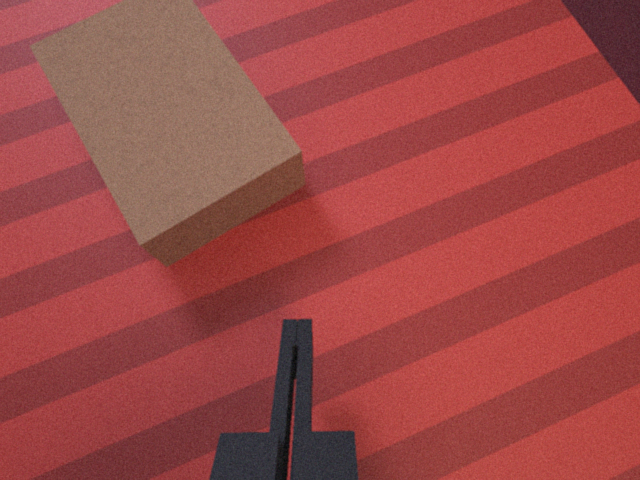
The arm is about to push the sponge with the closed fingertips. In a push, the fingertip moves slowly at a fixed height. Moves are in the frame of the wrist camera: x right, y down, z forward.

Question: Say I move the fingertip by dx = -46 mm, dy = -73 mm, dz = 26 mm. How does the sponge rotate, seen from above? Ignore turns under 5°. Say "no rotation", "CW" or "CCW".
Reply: no rotation
